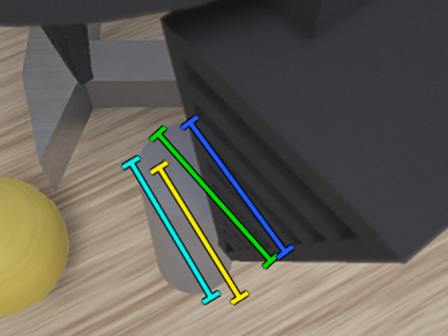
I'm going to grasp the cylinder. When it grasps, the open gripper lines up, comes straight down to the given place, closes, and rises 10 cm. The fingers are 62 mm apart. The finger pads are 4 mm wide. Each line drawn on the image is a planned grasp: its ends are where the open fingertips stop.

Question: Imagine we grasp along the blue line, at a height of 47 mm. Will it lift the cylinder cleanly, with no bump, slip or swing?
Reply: No
